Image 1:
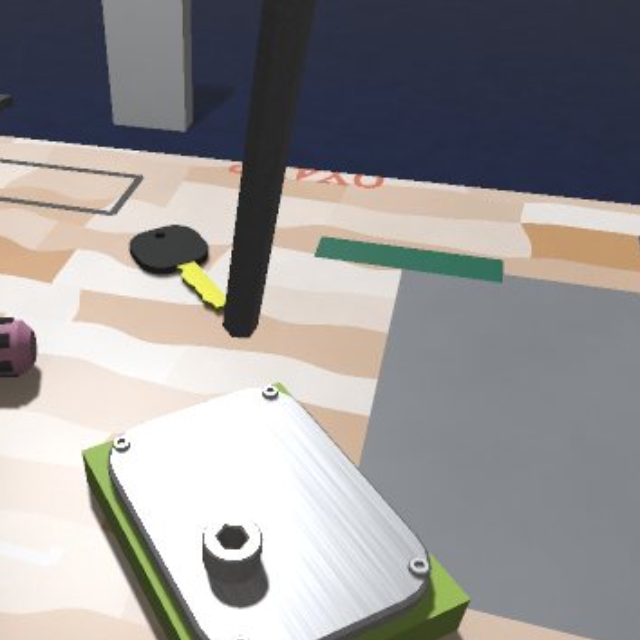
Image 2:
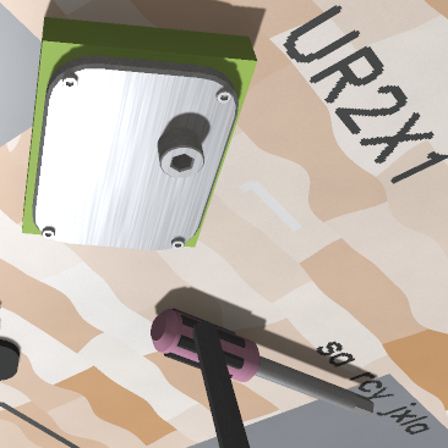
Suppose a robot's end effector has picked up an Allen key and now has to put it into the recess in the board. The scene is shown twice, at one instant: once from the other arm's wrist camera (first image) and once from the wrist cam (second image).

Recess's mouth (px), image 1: (232, 536)
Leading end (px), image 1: (239, 327)
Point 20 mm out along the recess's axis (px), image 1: (234, 466)
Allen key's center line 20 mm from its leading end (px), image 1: (256, 219)
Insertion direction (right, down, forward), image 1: [0.04, 0.71, 0.70]
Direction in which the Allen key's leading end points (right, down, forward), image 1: [-0.03, 0.58, 0.82]
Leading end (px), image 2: (203, 328)
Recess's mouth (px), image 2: (182, 162)
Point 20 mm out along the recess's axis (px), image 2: (192, 221)
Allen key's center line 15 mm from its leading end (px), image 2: (219, 387)
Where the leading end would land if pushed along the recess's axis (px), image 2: (177, 166)
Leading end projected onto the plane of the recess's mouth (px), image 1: (233, 529)
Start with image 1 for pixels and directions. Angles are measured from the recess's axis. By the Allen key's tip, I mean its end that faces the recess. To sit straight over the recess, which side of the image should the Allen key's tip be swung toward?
Right
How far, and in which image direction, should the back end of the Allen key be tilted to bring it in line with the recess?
5° to the left
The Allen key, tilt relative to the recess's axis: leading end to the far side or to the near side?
Far side
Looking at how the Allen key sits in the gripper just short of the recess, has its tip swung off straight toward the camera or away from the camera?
Its tip has swung 10° away from the camera.
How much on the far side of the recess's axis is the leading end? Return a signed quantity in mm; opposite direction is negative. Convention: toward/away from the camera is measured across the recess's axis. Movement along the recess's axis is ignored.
1.8
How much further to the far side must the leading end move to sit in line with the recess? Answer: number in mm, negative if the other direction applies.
-1.8
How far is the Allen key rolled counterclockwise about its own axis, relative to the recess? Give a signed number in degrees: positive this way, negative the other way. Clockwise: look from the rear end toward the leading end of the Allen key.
5
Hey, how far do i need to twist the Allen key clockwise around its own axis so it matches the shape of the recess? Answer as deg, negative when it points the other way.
5
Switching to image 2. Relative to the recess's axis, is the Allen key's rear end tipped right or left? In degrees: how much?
4 degrees right
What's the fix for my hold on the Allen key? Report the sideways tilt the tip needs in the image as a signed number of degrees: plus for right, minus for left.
4°
